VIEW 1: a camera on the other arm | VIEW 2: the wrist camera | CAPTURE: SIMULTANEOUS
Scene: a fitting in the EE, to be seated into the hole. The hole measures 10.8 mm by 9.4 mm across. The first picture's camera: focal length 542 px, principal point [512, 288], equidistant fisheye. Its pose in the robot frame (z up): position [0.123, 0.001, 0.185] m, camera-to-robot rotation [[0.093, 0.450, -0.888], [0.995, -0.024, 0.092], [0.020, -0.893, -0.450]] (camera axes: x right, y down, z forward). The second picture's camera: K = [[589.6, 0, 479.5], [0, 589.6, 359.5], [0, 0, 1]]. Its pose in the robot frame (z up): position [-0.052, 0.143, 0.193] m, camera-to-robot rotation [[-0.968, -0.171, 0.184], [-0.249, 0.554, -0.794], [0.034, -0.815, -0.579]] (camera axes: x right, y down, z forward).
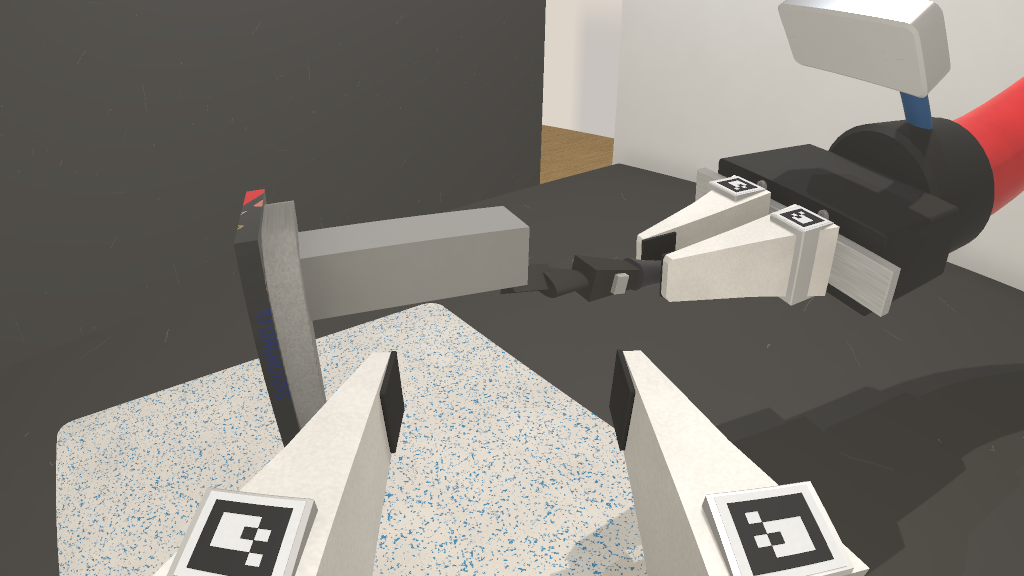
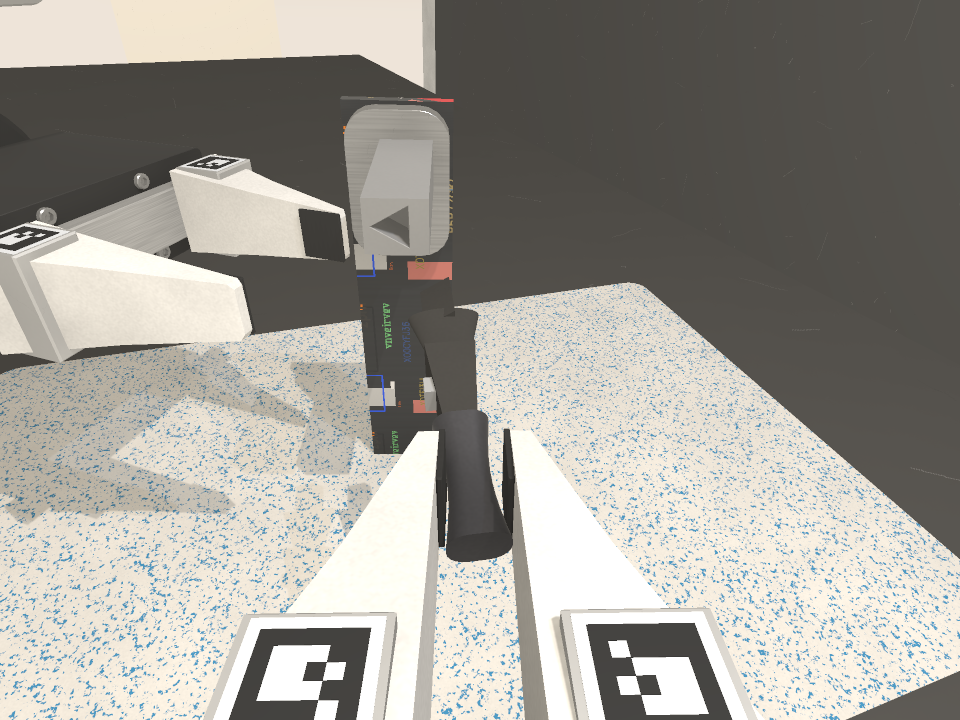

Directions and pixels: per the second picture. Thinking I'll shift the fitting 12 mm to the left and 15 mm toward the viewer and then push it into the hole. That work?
No. Tilt the fitting's back end 7° to the left and 7° toward the viewer, pivoting on its tip. Then make that move, and slide it straight in.
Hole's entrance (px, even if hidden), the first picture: [515, 244]
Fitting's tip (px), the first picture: [506, 284]
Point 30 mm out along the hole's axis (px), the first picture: [617, 230]
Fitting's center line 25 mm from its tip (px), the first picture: [578, 278]
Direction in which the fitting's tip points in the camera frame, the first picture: [-0.87, 0.07, -0.49]
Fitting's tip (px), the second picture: [439, 290]
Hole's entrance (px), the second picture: [395, 227]
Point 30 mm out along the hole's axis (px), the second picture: [385, 285]
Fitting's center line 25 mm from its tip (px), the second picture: [449, 355]
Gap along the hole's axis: 2 mm
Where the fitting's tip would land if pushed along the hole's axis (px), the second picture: [439, 286]
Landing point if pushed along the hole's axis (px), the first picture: [498, 285]
